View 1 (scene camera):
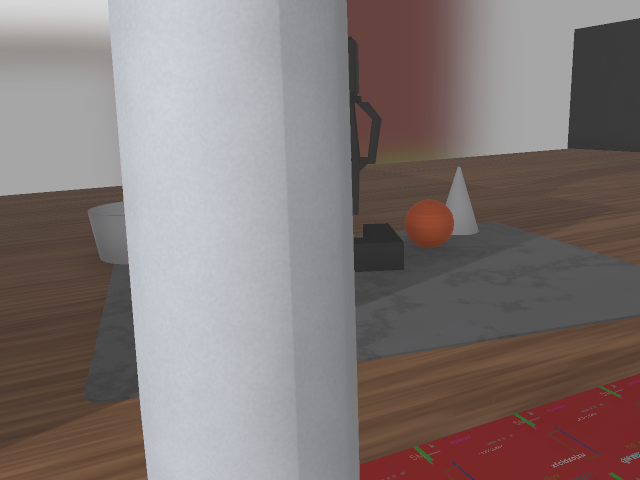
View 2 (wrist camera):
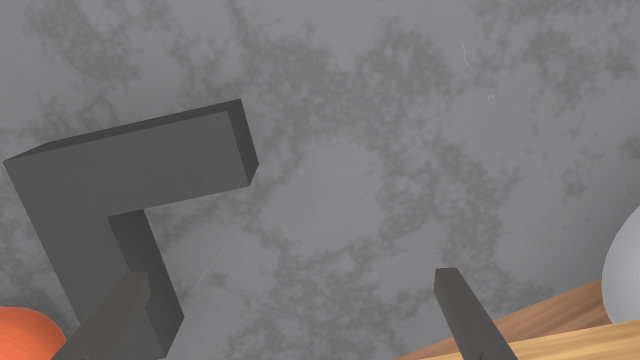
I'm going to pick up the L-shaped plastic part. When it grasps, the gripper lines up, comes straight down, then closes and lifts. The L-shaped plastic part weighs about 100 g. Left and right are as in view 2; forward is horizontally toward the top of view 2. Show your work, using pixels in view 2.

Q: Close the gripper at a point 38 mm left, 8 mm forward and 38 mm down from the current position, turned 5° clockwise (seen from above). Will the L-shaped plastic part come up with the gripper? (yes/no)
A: Open fingertips: (87, 208) and (321, 222)
Their height above the table: 10 mm
Way in: a finger hits the L-shaped plastic part at (64, 225).
Answer: no
